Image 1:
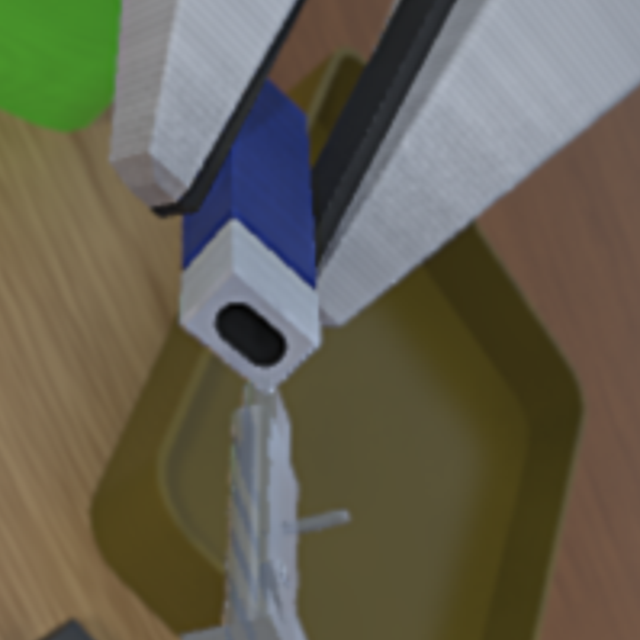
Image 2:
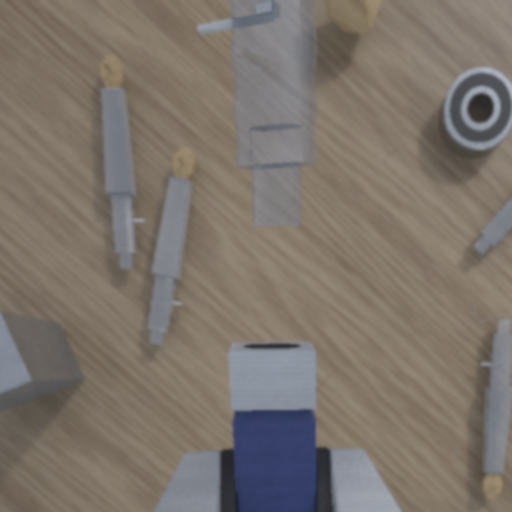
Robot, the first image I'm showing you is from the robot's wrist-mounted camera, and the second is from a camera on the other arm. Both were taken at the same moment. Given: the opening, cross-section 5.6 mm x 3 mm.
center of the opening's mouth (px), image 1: [251, 335]
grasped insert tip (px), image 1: [266, 406]
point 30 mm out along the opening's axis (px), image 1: [257, 627]
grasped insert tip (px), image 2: [277, 225]
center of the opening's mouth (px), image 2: [272, 346]
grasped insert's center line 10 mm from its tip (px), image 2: [274, 99]
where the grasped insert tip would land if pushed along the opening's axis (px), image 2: [280, 349]
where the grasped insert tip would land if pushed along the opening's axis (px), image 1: [263, 306]
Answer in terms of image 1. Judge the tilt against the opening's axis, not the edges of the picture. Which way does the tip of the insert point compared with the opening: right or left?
Right
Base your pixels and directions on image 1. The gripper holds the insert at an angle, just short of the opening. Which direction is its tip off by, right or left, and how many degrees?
Right, 2 degrees
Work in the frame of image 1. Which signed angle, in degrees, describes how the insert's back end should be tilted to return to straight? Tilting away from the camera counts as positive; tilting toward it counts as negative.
-2°
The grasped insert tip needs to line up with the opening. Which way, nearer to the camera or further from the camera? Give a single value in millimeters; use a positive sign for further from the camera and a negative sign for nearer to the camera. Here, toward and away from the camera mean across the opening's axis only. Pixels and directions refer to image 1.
2.2
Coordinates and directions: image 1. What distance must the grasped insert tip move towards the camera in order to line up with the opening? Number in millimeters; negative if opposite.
-2.2
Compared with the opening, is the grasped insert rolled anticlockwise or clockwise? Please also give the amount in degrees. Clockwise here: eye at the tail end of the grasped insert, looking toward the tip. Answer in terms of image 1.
30° clockwise
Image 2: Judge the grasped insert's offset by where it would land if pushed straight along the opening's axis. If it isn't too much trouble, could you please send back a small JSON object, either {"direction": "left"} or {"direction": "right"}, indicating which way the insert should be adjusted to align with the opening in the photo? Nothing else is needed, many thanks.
{"direction": "left"}
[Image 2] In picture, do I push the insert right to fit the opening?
No
